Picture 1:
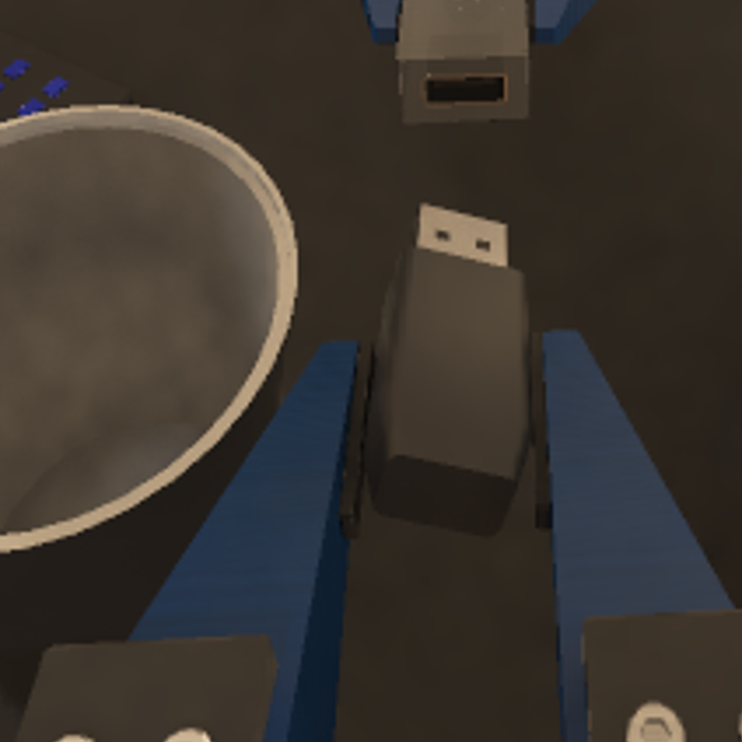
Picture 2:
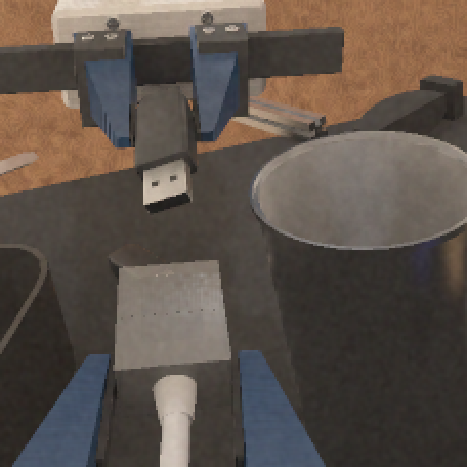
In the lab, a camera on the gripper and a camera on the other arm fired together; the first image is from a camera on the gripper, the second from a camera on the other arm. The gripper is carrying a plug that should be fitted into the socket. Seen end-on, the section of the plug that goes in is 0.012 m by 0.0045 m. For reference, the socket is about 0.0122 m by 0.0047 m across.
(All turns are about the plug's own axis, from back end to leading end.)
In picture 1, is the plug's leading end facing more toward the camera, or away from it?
away

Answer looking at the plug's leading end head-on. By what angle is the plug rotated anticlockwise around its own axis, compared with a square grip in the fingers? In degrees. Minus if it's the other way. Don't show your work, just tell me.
19

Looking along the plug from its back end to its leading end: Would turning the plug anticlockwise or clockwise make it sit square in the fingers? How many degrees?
anticlockwise, 19°

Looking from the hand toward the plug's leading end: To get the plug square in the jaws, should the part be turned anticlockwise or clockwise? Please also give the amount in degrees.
anticlockwise, 19°
